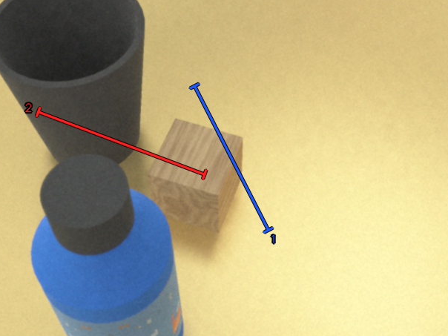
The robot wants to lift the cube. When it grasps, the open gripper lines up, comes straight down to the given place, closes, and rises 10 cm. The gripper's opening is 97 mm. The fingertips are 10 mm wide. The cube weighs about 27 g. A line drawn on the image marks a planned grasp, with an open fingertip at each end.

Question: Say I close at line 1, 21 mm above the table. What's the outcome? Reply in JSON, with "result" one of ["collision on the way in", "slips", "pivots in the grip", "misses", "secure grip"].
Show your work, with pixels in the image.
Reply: Open fingertips: (194, 86) and (268, 230)
Way in: clear.
The fingers overlap it by 15 mm from their tips.
They meet a corner or a slope.
That's too steep for friction to hold.
Answer: {"result": "slips"}
